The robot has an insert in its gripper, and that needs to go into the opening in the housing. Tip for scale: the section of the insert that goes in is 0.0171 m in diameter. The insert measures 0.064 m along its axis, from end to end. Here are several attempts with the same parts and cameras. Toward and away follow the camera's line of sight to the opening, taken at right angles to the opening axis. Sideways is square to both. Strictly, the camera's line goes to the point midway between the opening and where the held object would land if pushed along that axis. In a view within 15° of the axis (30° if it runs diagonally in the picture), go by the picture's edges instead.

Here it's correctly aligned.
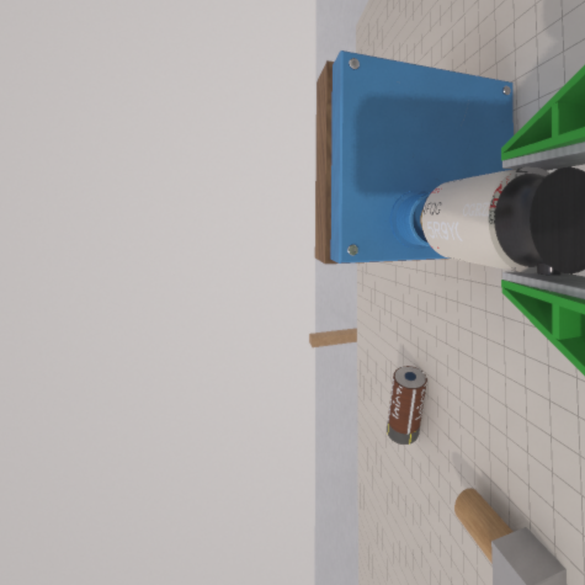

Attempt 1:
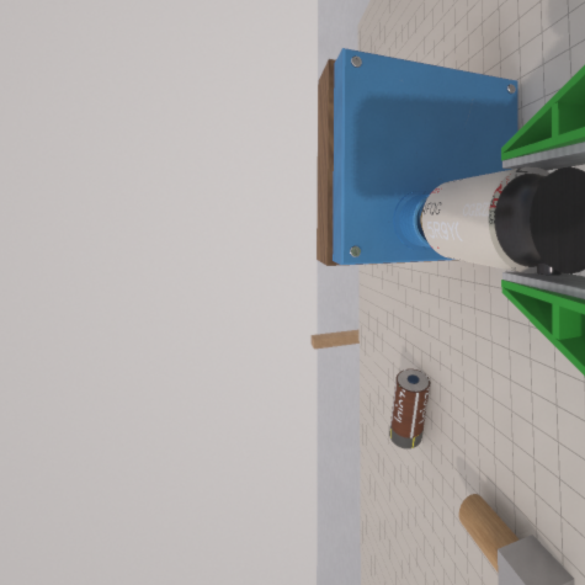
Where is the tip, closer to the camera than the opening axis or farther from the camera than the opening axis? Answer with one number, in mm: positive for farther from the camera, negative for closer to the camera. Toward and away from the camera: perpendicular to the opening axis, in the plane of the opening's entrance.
0.0
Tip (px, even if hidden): (439, 219)

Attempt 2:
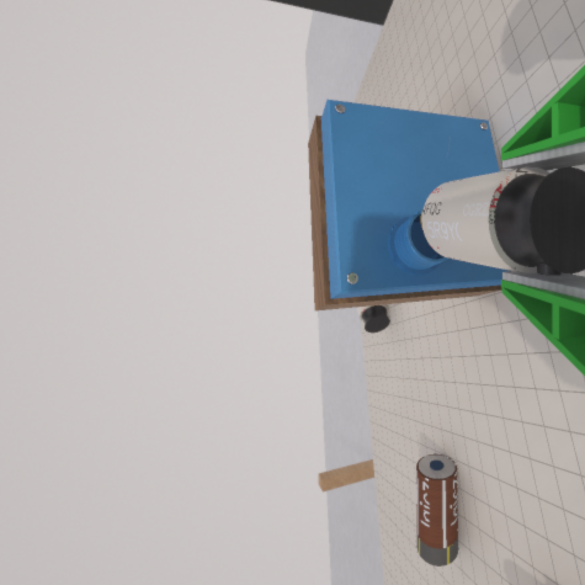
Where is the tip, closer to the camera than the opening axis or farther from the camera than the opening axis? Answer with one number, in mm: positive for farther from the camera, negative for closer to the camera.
4.3
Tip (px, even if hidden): (439, 219)

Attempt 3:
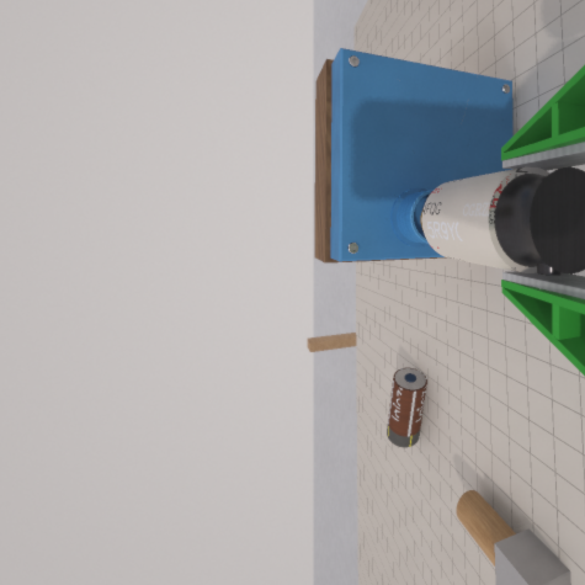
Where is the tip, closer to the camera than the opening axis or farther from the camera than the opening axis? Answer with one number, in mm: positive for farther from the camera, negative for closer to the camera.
0.0
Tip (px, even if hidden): (439, 219)

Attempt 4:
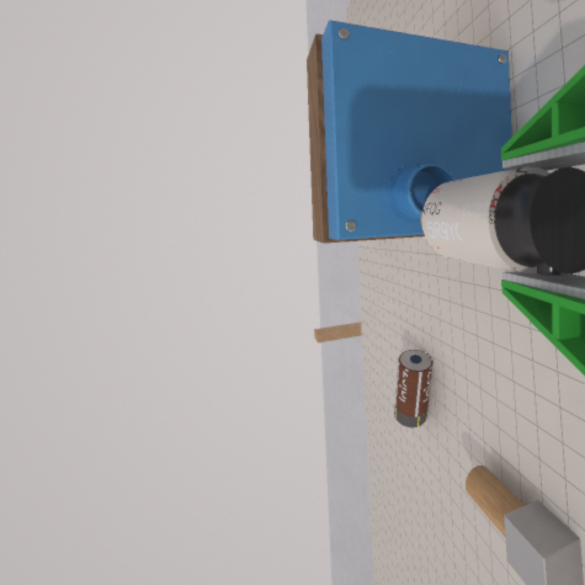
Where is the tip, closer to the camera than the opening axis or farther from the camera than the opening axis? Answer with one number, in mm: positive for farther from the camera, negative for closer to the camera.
1.5
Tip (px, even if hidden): (439, 219)
